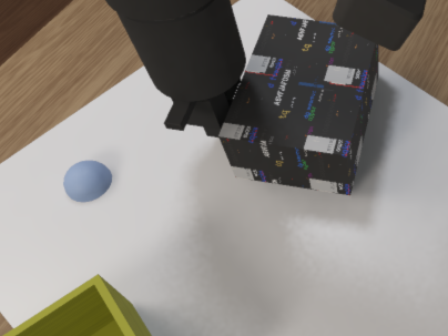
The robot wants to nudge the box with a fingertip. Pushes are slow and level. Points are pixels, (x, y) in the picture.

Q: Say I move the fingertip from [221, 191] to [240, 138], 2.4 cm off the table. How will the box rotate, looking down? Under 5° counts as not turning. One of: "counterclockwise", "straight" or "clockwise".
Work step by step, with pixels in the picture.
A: In the picture, it goes mostly up.
The center of mass is at [307, 102].
The push's line passes left of the center of mass.
Pushing up, left of the center of mass, turns it clockwise.
Answer: clockwise
